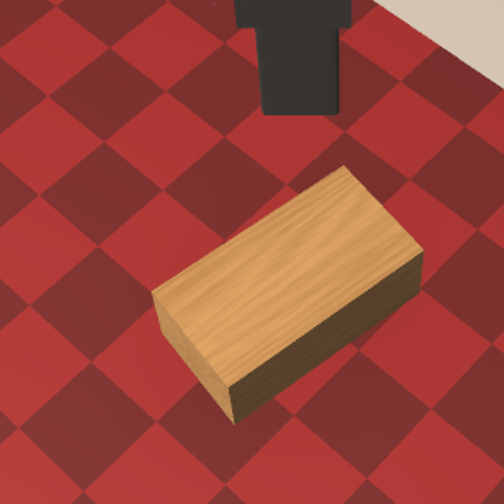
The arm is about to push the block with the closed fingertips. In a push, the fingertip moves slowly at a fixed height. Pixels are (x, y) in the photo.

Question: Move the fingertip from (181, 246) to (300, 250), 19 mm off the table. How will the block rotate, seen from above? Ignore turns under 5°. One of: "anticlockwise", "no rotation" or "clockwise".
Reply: clockwise
